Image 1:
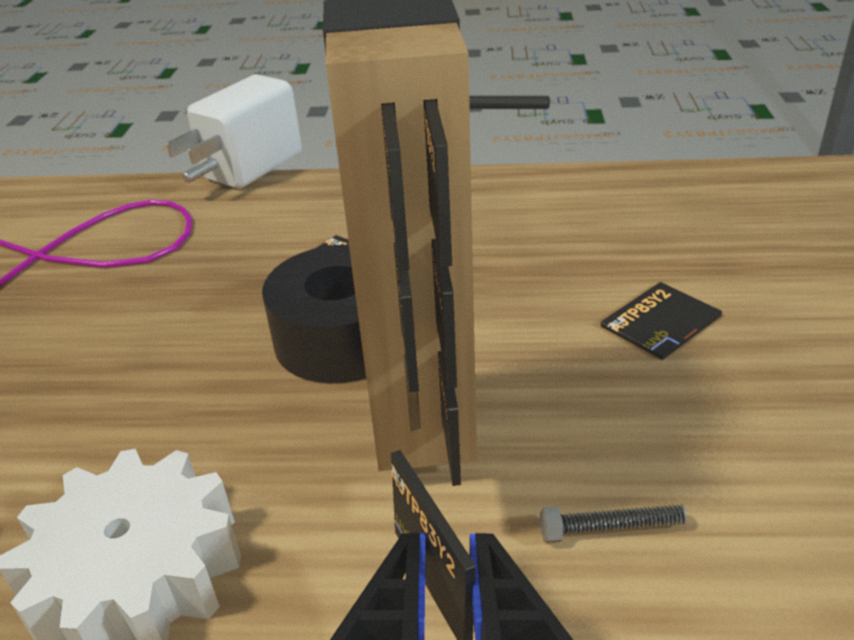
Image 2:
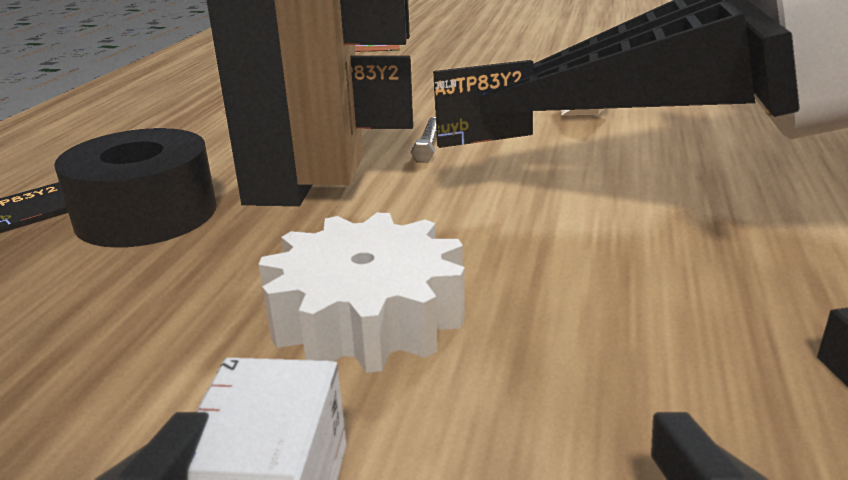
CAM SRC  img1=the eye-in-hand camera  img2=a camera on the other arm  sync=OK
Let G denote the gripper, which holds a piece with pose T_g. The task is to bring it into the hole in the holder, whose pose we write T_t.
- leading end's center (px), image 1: [397, 492]
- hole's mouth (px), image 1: [412, 393]
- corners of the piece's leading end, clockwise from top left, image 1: [390, 452], [399, 448], [403, 528], [394, 532]
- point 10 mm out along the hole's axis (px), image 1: [415, 423]
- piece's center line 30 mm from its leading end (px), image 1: [464, 602]
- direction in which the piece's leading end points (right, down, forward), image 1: [-0.44, -0.51, 0.74]
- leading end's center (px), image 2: [435, 110]
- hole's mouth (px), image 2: [349, 100]
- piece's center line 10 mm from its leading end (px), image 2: [466, 106]
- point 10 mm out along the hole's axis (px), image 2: [380, 100]
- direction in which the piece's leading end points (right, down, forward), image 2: [-0.96, 0.16, -0.21]
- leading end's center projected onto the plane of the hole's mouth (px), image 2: [346, 109]
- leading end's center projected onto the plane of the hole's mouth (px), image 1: [389, 400]

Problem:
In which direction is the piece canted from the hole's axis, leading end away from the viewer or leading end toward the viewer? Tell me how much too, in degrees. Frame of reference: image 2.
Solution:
toward, 19°

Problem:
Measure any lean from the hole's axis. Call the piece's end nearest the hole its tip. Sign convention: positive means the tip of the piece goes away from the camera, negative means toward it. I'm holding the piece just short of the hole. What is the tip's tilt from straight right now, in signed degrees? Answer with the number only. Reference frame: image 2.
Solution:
-19

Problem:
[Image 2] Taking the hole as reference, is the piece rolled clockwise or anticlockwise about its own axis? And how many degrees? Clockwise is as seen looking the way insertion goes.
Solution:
clockwise, 3°

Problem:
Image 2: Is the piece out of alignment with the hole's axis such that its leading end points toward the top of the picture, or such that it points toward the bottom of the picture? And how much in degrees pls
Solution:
down, 7°

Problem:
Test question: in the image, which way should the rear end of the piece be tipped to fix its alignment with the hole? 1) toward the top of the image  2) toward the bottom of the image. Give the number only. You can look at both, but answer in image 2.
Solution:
2

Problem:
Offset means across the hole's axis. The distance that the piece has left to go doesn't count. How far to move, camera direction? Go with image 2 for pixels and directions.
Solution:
4.8 mm away from the camera.

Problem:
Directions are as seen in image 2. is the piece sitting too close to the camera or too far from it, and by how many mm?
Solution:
too close to the camera, 4.8 mm

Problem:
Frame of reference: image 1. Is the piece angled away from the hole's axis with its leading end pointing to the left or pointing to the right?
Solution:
left

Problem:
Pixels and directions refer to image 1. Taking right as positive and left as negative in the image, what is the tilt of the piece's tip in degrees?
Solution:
-21°

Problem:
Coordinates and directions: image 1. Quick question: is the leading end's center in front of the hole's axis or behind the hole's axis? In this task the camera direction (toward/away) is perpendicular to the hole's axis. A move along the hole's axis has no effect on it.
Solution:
behind

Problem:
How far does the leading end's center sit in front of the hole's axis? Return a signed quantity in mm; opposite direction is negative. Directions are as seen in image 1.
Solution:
-1.3
